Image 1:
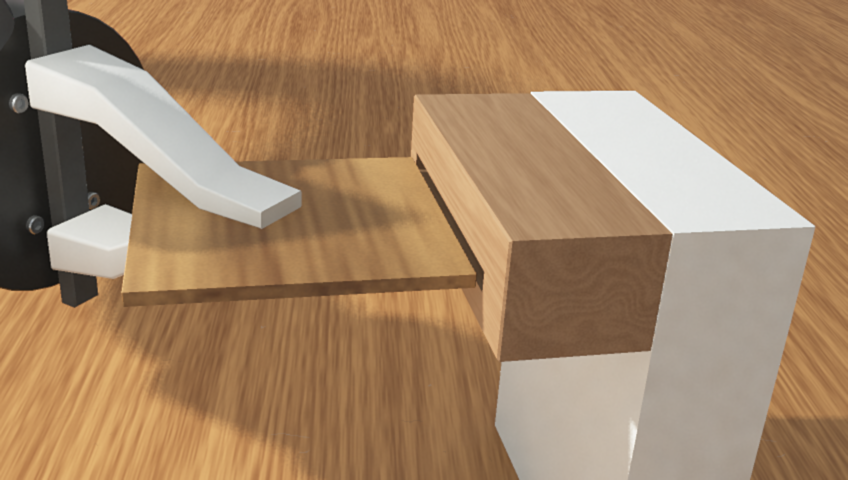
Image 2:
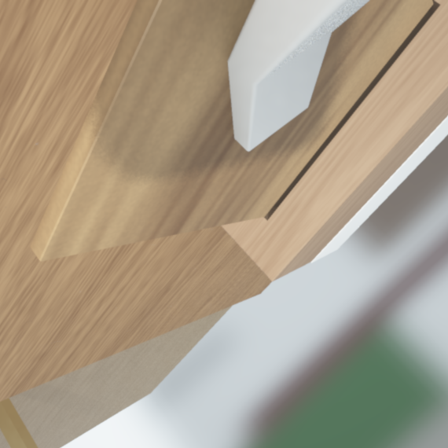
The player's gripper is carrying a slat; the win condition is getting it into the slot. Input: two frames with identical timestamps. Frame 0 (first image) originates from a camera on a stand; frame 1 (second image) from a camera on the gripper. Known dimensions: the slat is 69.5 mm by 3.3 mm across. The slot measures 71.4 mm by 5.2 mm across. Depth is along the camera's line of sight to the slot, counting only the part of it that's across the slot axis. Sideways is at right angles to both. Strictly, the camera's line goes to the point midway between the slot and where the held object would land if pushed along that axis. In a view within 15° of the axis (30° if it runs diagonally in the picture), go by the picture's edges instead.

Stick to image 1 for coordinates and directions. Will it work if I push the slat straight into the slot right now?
Yes. It's lined up and straight, so guide it straight in.
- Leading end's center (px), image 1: (440, 214)
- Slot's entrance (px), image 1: (445, 213)
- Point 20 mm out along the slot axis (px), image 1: (365, 216)
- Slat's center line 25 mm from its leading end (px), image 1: (339, 218)
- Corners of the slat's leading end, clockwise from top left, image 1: (412, 157), (477, 274), (475, 287), (412, 168)
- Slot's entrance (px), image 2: (334, 123)
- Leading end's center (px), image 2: (332, 122)
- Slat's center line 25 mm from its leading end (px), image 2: (295, 109)
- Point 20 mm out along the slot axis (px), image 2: (306, 113)
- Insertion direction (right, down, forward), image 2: [0.51, -0.14, 0.85]
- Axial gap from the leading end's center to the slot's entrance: 1.3 mm
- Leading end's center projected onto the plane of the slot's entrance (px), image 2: (334, 122)
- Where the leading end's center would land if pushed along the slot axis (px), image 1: (445, 214)
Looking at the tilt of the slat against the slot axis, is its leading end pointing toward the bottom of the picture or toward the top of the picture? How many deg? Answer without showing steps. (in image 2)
0°
